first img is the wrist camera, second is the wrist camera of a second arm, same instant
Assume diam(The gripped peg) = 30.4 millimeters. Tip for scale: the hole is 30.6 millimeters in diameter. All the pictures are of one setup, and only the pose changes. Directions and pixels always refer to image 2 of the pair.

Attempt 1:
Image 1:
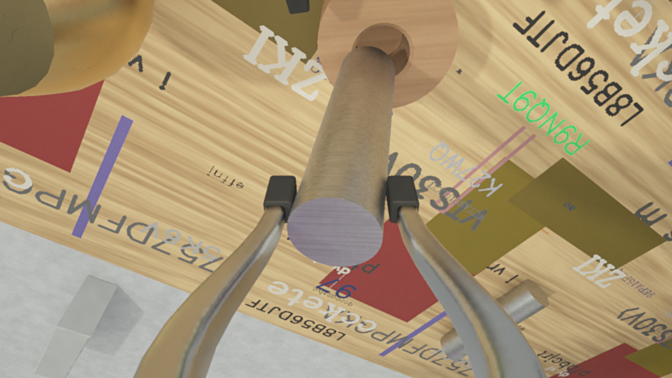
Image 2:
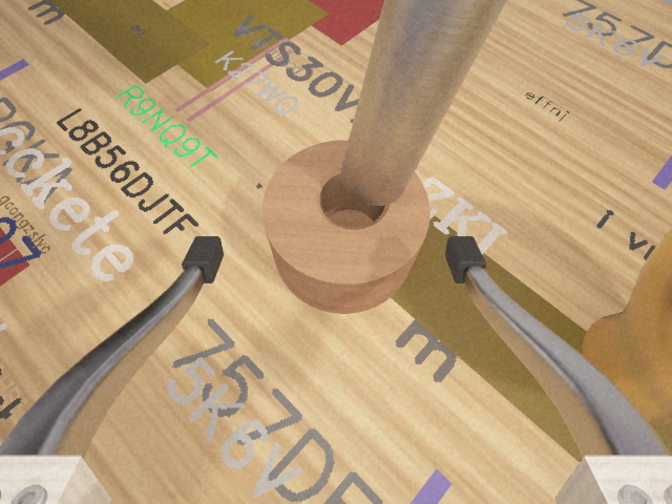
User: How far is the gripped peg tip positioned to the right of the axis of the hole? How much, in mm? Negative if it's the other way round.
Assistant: 8.3

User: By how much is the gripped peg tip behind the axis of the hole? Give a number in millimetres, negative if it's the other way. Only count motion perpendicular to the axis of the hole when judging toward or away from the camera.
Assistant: 7.9

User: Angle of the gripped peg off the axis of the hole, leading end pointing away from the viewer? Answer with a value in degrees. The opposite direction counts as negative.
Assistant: 0.0
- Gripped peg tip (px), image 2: [373, 176]
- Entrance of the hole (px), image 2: [352, 196]
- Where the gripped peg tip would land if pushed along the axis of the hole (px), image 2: [372, 184]

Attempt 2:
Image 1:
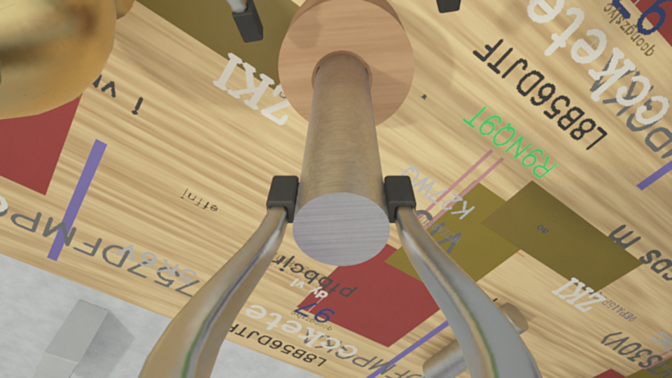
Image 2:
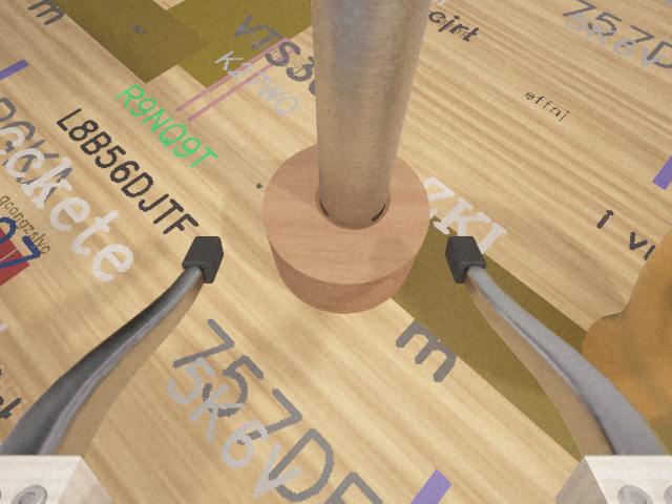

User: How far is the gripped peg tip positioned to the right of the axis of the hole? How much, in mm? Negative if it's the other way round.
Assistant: 0.0

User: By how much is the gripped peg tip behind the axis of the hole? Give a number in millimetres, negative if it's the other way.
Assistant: 0.0

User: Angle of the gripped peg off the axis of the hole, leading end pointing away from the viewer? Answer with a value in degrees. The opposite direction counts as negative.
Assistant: 0.0
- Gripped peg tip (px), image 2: [353, 193]
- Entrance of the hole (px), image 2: [352, 196]
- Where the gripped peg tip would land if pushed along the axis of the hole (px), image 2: [352, 196]
